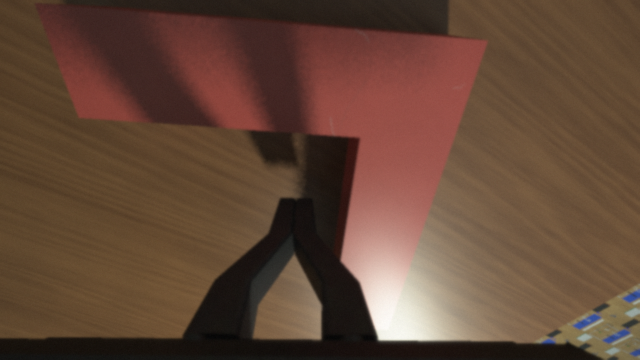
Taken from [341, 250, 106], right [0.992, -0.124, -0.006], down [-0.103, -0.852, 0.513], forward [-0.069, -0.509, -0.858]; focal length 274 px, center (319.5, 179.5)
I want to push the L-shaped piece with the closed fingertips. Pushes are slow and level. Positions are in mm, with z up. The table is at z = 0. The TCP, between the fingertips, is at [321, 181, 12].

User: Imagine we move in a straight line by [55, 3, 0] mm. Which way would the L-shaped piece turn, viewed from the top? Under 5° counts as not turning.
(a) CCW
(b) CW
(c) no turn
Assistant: a

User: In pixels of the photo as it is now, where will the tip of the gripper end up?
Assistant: [428, 192]

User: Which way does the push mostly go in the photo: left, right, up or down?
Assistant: right

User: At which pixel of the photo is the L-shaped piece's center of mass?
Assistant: [328, 162]

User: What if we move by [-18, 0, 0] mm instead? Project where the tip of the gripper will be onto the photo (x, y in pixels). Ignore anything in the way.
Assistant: [255, 214]
